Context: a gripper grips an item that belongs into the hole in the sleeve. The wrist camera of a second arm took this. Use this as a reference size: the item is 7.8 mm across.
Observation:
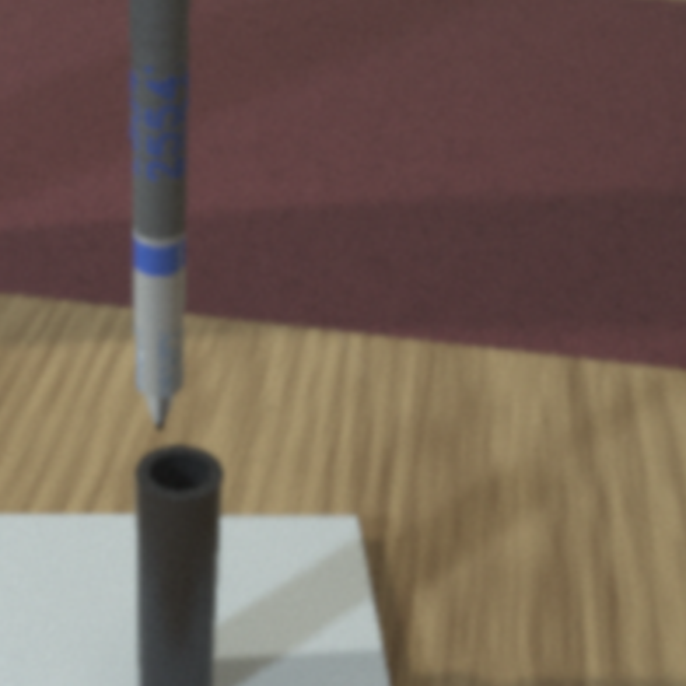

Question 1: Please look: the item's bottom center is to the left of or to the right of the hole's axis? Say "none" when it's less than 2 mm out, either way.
left
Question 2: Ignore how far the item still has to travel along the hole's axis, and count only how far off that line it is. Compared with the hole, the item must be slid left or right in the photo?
Right
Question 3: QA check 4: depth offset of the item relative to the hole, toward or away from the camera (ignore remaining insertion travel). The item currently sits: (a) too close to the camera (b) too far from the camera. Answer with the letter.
b
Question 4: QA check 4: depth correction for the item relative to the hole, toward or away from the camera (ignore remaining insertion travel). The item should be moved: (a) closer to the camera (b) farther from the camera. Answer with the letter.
a
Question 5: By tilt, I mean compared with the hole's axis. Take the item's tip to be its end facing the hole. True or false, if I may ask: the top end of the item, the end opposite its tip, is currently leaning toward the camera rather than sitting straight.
True
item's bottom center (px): [159, 430]
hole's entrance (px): [179, 471]
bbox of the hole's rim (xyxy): [148, 452, 210, 491]
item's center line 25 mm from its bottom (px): [159, 309]
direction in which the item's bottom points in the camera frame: [0.04, 0.71, 0.70]
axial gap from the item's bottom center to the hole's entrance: 7.9 mm
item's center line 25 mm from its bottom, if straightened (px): [160, 303]
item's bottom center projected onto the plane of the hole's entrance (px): [159, 465]
